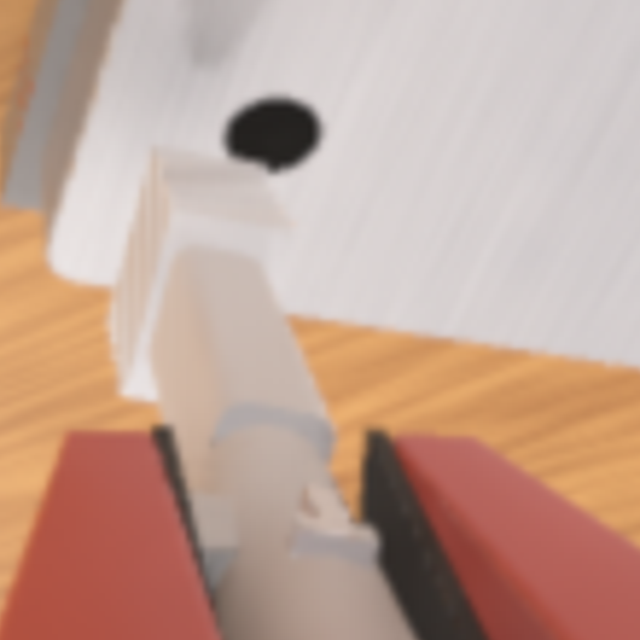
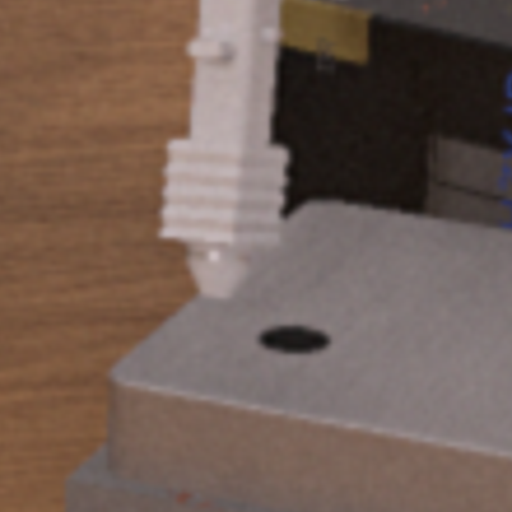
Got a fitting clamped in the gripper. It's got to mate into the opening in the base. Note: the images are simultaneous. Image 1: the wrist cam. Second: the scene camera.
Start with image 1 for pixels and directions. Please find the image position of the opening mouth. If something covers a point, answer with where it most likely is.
[272, 136]
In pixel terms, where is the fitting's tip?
[175, 215]
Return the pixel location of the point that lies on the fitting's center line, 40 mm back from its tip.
[285, 563]
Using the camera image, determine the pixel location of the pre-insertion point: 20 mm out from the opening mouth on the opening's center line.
[326, 338]
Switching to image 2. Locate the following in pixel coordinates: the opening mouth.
[293, 339]
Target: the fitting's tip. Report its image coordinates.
[216, 296]
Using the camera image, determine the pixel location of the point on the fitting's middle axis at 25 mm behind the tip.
[236, 48]
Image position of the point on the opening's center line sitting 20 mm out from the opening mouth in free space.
[301, 154]
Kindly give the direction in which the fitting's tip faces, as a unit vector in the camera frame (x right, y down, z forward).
[-0.08, 0.99, 0.06]
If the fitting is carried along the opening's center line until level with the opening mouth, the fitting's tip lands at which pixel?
[214, 344]
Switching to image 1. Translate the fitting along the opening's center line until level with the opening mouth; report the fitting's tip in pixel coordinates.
[167, 168]
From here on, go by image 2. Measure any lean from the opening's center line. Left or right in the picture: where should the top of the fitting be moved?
Left
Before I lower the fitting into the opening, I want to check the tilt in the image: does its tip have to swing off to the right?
Yes
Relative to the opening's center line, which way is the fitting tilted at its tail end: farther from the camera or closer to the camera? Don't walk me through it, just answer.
farther
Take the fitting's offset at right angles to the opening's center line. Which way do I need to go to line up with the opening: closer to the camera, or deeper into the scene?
Deeper into the scene.
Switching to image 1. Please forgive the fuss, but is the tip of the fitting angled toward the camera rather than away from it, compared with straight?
No
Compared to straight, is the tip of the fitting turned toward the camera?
No
